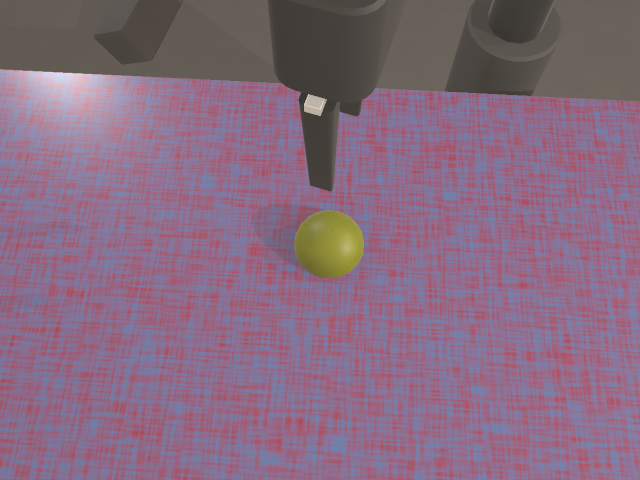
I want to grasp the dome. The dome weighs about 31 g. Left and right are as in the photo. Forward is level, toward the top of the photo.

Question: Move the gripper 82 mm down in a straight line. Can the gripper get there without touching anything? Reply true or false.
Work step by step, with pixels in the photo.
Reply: Path of the gripper's tip: [335, 147] to [332, 203]
Height above the table: 128 mm to 46 mm
Nothing is in the way.
Answer: true
